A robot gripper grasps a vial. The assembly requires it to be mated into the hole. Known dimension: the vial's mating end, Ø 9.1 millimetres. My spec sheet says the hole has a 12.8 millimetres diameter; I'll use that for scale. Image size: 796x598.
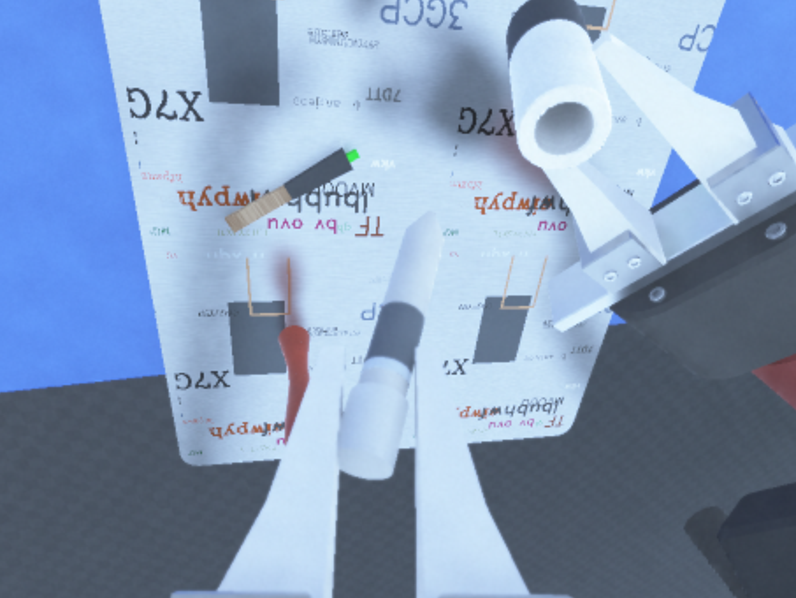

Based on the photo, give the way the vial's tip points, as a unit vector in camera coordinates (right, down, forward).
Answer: [0.22, -0.80, 0.57]

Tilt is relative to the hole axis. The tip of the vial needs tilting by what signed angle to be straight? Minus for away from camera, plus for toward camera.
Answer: +1.8°

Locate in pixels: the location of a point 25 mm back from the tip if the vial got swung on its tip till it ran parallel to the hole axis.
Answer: (427, 294)

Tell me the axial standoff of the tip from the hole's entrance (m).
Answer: 0.0111

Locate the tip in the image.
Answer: (430, 214)

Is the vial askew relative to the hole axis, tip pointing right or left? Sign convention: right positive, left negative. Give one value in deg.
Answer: 8.8

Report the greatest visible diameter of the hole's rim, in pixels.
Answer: 63

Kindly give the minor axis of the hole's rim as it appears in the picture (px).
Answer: 50

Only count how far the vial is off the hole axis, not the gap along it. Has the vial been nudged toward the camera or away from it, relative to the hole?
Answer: Away from it

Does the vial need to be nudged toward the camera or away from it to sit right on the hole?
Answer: Toward it

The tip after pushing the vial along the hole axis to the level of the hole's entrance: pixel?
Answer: (431, 185)

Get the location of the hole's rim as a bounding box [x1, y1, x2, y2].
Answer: [534, 103, 594, 156]

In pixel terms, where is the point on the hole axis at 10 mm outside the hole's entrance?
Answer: (569, 158)

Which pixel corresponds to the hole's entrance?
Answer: (563, 131)
